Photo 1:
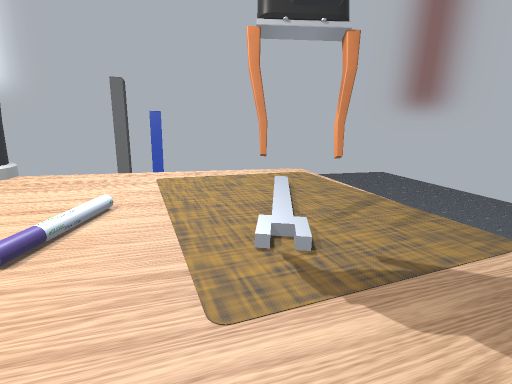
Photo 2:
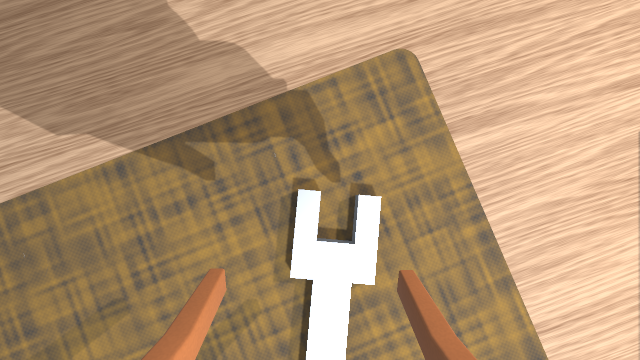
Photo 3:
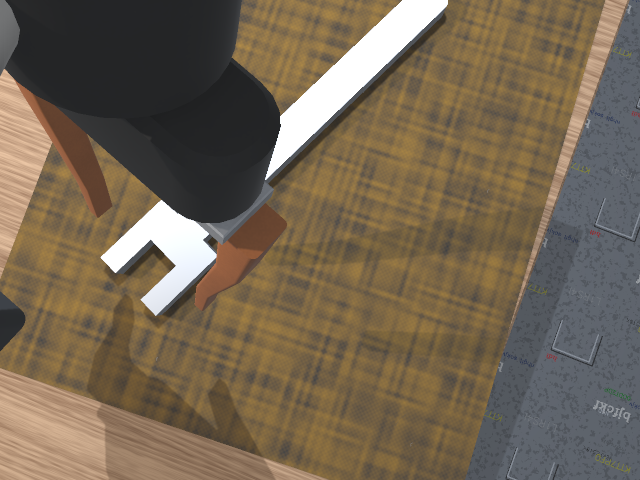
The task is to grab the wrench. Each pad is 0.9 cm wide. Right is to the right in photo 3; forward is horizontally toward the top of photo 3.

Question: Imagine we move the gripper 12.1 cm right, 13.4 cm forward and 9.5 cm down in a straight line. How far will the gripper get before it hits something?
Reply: About 15.8 cm
